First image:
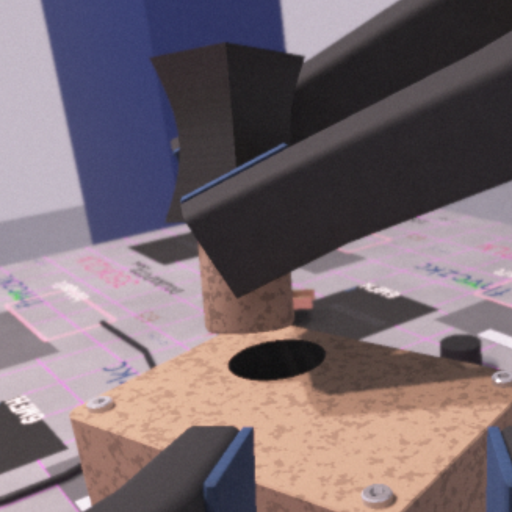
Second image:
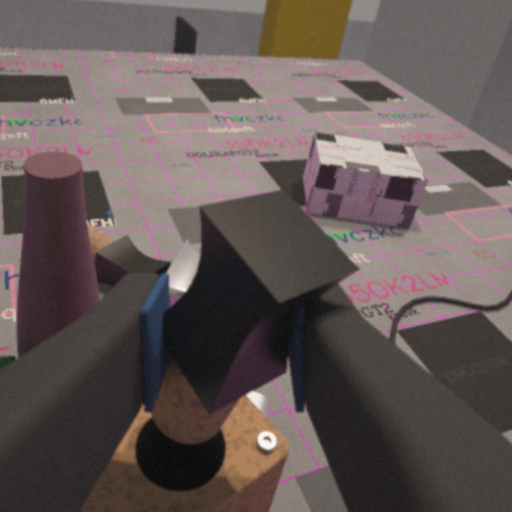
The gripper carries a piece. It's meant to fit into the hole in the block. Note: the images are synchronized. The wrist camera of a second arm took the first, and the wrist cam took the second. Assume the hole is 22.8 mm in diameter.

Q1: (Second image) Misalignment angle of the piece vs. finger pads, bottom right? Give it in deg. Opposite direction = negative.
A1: -22
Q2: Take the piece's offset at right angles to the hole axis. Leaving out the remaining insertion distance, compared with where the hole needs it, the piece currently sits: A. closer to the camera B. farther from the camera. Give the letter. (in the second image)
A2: B
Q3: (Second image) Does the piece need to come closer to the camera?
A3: Yes.
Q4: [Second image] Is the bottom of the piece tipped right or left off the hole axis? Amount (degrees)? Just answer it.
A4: Left, 13°
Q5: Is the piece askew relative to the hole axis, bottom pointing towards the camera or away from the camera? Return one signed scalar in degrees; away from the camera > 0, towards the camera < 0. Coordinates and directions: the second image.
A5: 4
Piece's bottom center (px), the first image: (250, 327)
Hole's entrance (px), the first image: (277, 358)
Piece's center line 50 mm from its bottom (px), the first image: (232, 101)
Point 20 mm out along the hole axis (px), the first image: (266, 278)
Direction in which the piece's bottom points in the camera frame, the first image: [0.05, 0.99, 0.14]
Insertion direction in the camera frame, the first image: [0.06, 0.93, 0.37]
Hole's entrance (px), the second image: (181, 446)
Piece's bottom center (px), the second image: (186, 406)
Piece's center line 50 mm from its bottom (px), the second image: (262, 272)
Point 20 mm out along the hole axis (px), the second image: (188, 394)
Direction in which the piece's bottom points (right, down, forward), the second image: [-0.37, 0.75, 0.54]
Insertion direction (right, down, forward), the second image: [-0.16, 0.84, 0.52]
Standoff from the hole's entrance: 9.0 mm
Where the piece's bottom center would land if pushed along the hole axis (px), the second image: (183, 428)
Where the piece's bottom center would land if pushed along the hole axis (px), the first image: (255, 362)
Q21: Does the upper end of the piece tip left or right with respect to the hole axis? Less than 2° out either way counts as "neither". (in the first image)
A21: Right
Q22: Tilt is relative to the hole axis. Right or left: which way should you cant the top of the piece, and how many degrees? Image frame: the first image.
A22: Left, 3 degrees
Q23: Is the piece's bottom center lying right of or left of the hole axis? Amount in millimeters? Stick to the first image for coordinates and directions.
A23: Left, 5.0 mm
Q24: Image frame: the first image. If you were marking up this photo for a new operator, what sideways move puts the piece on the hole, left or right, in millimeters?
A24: Right, 5.0 mm
